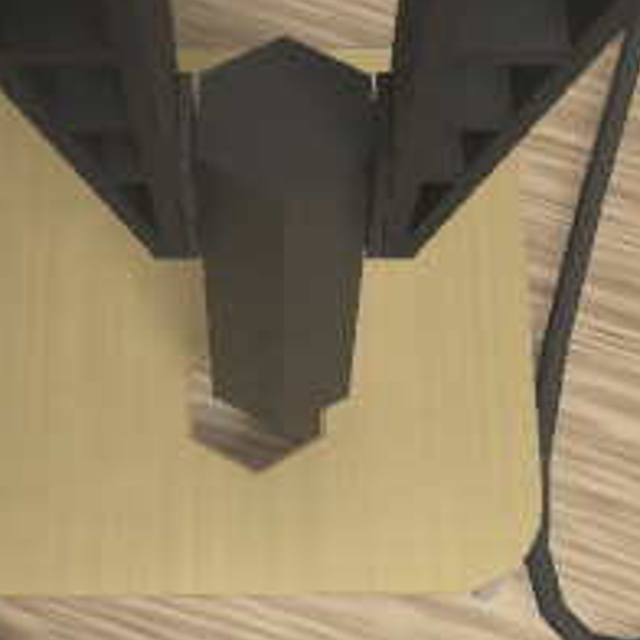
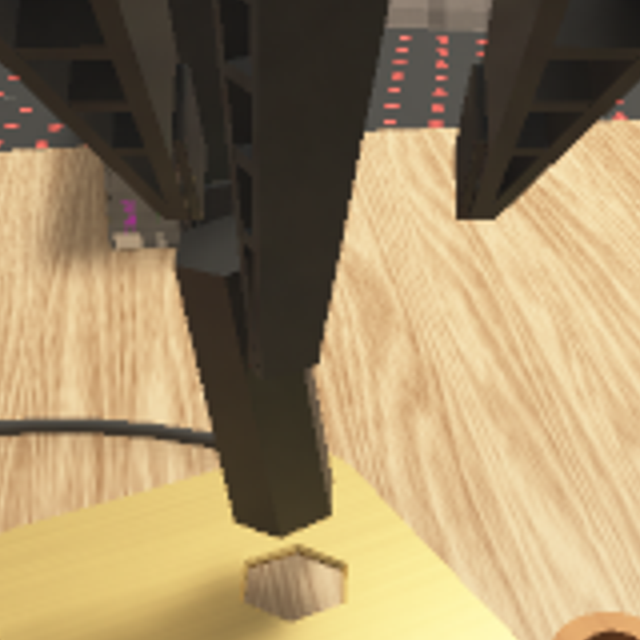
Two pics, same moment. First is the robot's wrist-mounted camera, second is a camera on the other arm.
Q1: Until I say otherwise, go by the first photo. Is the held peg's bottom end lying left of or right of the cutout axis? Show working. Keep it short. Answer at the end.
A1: Lower end at (280, 360), cutout at (255, 396)
Gap along the axis ≈ 17.1 mm
Pushed straight in, it lands at (281, 397)
Its miss has a component of 25.7 px right
Scale that way ≈ 6.95 px/mm
Offset = 25.7 / 6.95 = 3.7 mm
Answer: right

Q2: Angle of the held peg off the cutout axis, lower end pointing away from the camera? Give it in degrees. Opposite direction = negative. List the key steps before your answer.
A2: If it were straight, the held peg would be seen about 18° from end-on
It's seen about 26° from end-on
Its tail end leans 26 - 18 = 8° away from the camera, so its lower end points towards the camera
Answer: -8
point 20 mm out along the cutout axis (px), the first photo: (252, 353)
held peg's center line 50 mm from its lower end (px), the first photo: (284, 149)
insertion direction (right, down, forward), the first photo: [0.00, 0.35, 0.93]
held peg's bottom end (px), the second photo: (284, 501)
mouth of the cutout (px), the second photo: (293, 581)
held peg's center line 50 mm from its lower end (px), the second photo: (237, 274)
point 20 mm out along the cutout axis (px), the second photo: (292, 499)
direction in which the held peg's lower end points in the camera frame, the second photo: [0.14, 0.86, 0.49]
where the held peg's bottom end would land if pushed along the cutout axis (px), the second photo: (285, 570)

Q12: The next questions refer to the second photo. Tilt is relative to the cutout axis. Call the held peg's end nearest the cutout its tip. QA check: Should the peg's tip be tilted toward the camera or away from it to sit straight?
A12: The tip should be tilted 3° toward the camera.

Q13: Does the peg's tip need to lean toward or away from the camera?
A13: It needs to lean toward the camera.
